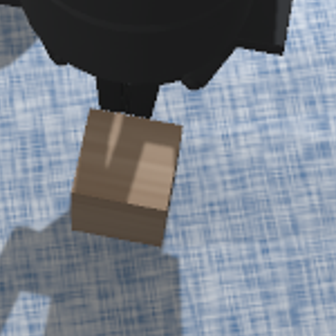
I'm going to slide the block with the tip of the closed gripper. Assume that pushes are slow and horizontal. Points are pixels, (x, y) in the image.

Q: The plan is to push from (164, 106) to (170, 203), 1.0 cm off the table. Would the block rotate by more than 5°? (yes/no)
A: yes
